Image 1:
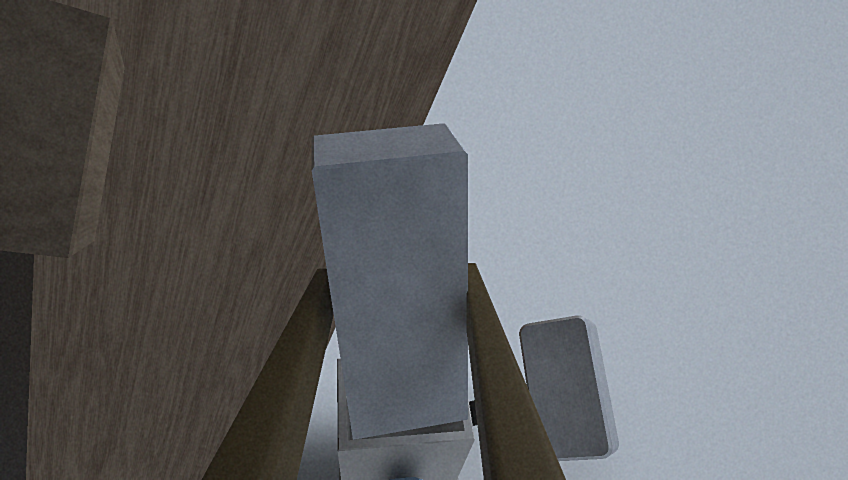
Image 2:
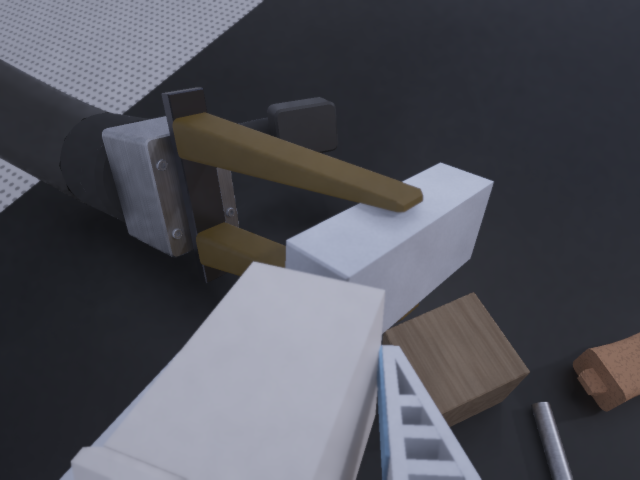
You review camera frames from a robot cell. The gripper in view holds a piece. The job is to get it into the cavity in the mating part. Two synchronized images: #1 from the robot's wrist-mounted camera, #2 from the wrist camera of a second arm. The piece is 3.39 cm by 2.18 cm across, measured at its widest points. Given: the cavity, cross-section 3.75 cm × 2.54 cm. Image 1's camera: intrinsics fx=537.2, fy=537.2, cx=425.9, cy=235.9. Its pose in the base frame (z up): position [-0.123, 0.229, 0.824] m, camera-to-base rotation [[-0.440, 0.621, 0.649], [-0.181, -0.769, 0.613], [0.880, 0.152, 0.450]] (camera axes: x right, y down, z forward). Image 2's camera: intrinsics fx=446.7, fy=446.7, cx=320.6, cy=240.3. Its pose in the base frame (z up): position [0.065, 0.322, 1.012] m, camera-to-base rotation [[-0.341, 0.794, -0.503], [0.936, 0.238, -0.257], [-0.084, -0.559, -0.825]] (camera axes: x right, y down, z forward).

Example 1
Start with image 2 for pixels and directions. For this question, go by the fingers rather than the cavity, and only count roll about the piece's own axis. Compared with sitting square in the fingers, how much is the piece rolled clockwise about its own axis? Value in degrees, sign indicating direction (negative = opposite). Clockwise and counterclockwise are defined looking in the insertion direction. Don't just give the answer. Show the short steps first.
Across its tip, its midline runs from (284, 291) to (339, 328)
Square in the fingers, that would run from (285, 296) to (339, 323)
So it's rolled about 10° anticlockwise
Answer: -10
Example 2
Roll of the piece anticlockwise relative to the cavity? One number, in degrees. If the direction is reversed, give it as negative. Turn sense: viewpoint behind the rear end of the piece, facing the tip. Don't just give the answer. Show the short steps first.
Across its tip, its midline runs from (284, 291) to (339, 328)
Matched to the cavity, that would run from (284, 293) to (339, 326)
So it's rolled about 4° anticlockwise
Answer: 4
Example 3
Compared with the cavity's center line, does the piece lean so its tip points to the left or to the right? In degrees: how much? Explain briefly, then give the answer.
Tip at (310, 309)
50 mm back along its center line: (409, 242)
If it were straight, that would be at (361, 218)
The difference has a component of 53.1 px to the right
At about 2.85 px/mm, that's 53.1 / 2.85 = 18.6 mm
Its rear end leans asin(18.6 / 50) = 22° that way, so its tip points to the left
Answer: 22° left
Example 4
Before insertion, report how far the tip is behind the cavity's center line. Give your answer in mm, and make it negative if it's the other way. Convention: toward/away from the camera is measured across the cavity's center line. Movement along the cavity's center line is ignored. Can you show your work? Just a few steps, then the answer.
Image 2: tip at (310, 309), cavity at (319, 342)
Image 1: tip at (405, 403), cavity at (403, 397)
Let g be the gap along the axis, d the offset away from image 2's camera, and s the offset to the right in image 2
s ≈ -5.9 mm
In image 2 it looks 6.8 mm out along the axis: 0.77 g - 0.63 d - 0.02 s = 6.8
In image 1 it looks 1.0 mm across the axis (right is positive): -0.84 d - 0.55 s = 1.0
Solving: g = 10.9 mm, d = 2.7 mm
Answer: 2.7
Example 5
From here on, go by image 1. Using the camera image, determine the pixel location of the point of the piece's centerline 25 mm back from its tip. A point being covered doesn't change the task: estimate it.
(400, 340)
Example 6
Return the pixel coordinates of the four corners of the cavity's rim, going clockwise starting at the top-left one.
(345, 365), (453, 358), (464, 430), (347, 440)
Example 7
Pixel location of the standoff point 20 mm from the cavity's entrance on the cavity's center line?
(406, 370)
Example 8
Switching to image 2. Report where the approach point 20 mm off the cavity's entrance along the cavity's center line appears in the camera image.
(343, 292)
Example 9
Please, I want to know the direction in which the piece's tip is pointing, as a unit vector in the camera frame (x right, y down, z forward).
[-0.67, 0.36, -0.65]
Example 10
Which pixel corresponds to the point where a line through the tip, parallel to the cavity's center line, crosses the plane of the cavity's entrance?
(295, 336)
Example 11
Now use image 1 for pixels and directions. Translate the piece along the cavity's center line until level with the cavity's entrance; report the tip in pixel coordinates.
(403, 416)
